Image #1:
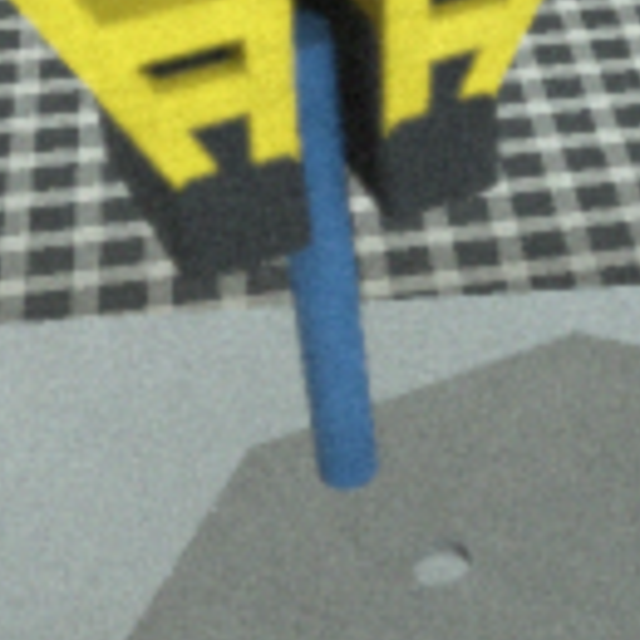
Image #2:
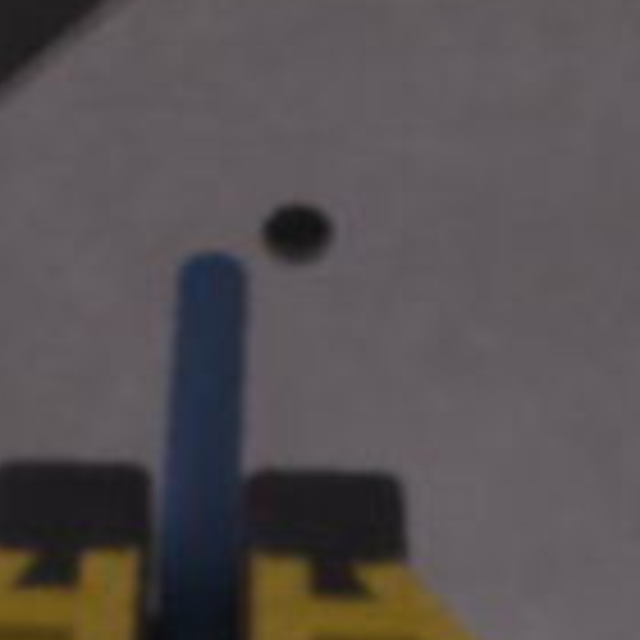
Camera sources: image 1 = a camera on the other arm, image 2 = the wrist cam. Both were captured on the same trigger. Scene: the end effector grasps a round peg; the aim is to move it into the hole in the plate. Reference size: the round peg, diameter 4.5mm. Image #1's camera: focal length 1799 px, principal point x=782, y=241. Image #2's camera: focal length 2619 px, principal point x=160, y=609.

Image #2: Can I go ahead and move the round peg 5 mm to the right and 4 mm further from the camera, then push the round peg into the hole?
Yes. It's already straight, so go ahead.
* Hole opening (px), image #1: x=440, y=562
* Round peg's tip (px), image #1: x=348, y=467
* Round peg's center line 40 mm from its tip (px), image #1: x=292, y=35
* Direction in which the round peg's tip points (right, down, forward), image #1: [-0.07, 0.75, 0.66]
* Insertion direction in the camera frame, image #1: [-0.06, 0.77, 0.64]
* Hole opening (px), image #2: x=297, y=235
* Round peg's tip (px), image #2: x=213, y=281
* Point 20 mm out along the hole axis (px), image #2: x=297, y=417
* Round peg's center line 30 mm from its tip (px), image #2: x=194, y=613
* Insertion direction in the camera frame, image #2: [0.04, -0.65, 0.76]
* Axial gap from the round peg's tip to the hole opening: 11 mm
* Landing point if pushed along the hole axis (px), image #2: x=217, y=187
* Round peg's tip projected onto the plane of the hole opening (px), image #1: x=360, y=560
